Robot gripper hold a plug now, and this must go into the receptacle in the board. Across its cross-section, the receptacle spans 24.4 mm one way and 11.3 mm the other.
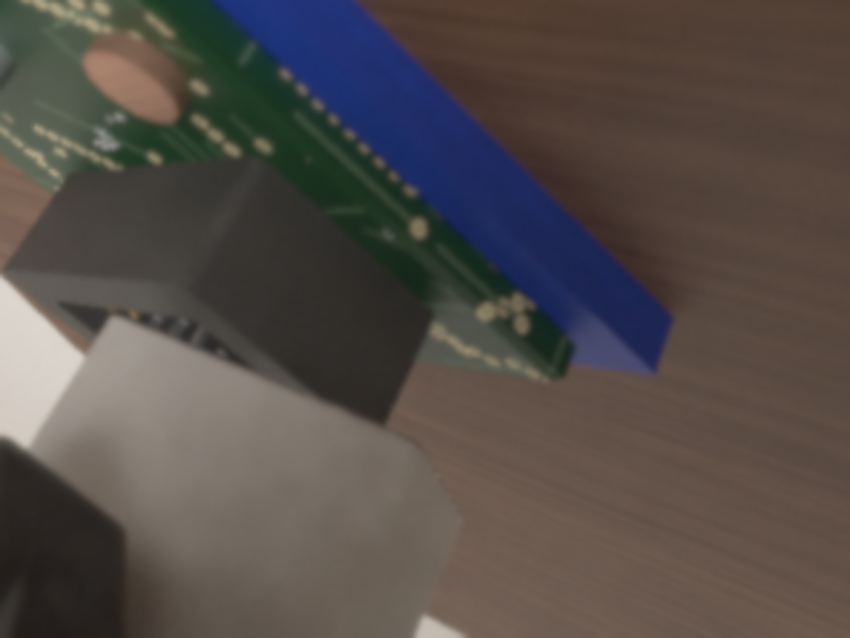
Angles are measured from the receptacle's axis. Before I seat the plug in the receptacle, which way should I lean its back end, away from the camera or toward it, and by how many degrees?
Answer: Away from the camera, by 2 degrees.

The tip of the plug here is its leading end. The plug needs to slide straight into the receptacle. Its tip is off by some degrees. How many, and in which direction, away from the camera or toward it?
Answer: 2 degrees, away from the camera.

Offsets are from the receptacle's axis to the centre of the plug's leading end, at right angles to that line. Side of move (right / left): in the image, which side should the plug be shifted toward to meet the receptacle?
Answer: Left

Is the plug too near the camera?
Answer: Yes
